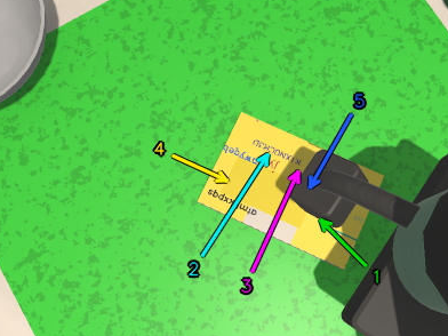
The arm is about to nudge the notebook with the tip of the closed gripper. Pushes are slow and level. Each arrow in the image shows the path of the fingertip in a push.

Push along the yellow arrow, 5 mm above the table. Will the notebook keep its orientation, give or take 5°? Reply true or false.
true
